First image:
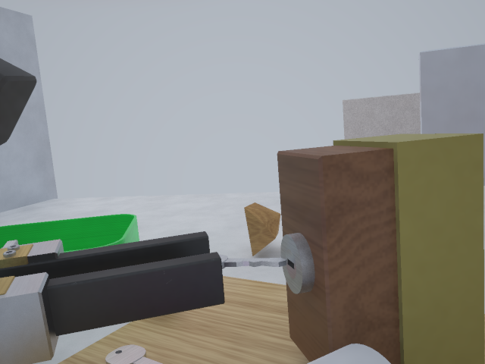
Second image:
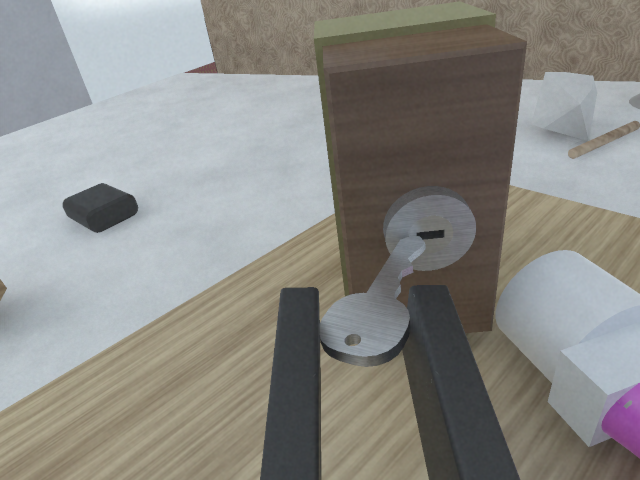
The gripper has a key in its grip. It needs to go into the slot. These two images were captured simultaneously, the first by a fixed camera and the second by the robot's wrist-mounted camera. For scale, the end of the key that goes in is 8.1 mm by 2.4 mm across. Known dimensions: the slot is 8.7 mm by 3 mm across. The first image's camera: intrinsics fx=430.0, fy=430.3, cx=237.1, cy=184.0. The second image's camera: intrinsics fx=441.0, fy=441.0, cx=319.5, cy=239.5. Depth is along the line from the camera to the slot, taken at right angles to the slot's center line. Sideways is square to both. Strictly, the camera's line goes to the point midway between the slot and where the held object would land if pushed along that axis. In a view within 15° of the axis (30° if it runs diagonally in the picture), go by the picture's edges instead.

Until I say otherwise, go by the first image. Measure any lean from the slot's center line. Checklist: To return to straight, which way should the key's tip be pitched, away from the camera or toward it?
The tip should be pitched 27° away from the camera.

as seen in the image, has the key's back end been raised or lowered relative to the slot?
it's been raised.

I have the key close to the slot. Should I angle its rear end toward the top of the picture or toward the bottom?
Bottom

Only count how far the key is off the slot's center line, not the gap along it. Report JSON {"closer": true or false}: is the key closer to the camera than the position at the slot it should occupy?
{"closer": false}

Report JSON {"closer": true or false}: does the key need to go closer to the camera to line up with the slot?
{"closer": true}

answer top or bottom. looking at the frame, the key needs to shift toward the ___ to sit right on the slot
bottom

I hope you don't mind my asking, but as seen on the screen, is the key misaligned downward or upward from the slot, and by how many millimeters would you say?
Upward, 1.1 mm
